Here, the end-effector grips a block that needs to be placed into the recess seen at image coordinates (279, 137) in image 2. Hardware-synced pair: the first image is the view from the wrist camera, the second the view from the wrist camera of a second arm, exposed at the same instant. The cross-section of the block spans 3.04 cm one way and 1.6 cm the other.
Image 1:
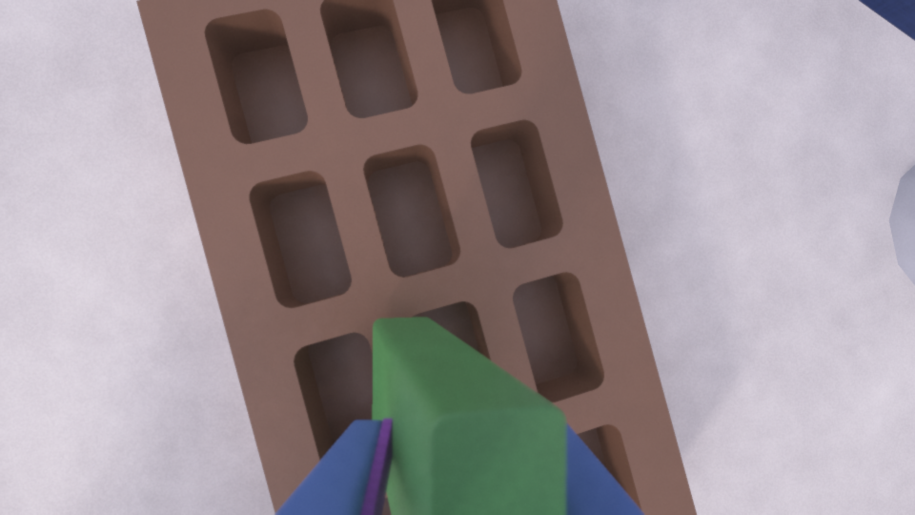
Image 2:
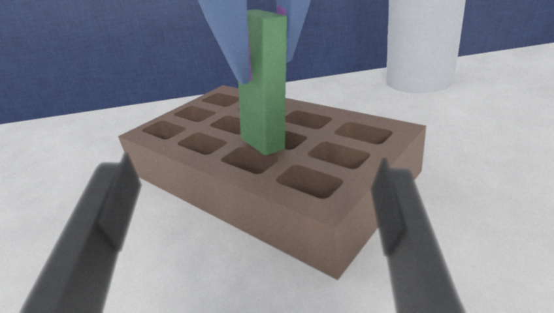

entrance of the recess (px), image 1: (455, 368)
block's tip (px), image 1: (402, 374)
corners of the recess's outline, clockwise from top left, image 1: (402, 317), (473, 297), (506, 418), (436, 440)
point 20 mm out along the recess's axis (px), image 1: (465, 384)
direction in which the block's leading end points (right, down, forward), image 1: [-0.25, 0.00, 0.97]
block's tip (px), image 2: (262, 143)
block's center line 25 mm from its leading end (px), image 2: (261, 107)
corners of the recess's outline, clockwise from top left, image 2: (251, 138), (270, 126), (309, 136), (291, 151)
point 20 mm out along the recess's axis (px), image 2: (276, 110)
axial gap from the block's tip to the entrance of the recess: 2.4 mm
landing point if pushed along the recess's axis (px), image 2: (262, 146)
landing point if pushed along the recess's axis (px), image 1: (402, 372)
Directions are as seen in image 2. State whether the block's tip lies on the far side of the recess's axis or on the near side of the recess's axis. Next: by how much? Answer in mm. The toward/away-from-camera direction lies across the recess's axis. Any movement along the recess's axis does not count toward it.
near side, 8.0 mm
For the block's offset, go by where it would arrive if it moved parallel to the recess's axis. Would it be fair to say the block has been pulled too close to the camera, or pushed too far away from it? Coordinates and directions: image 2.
pulled
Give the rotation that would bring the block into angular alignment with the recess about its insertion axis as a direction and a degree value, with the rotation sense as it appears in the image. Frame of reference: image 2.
anticlockwise 15.3 deg
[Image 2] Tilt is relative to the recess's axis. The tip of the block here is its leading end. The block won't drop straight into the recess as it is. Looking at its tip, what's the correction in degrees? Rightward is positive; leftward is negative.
+7.2°
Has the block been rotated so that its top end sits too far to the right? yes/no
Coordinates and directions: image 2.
yes
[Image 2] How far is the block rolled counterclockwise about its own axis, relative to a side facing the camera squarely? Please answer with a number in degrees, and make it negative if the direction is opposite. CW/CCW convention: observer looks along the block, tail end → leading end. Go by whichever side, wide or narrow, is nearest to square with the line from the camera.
+33.0
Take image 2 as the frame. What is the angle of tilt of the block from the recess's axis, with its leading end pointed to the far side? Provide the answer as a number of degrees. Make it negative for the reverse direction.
-1.6
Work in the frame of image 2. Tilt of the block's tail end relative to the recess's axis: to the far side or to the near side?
far side
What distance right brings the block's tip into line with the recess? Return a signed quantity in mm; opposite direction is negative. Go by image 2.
+12.0
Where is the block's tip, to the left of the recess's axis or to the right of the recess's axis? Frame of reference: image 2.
left
